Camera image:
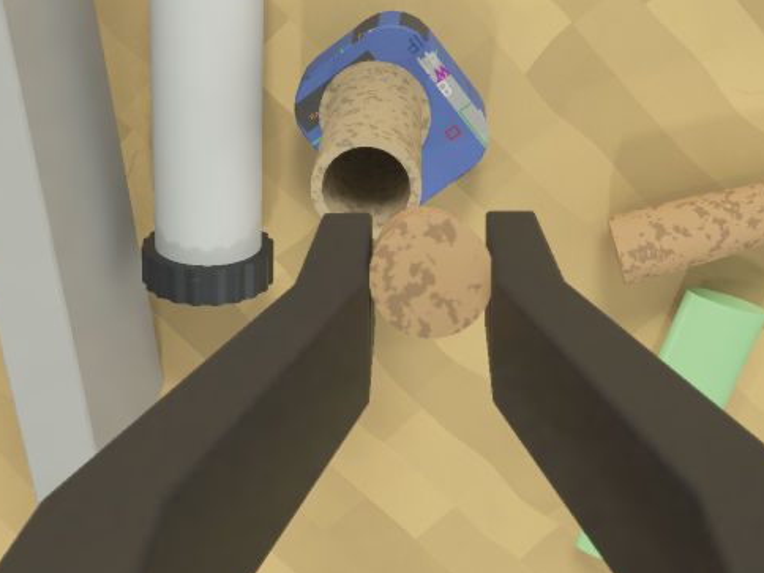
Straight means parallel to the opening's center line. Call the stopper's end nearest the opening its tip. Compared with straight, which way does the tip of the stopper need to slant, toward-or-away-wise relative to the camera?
Toward the camera
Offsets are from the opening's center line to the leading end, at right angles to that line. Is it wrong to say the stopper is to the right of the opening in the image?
No
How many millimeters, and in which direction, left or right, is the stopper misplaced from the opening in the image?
10 mm, right
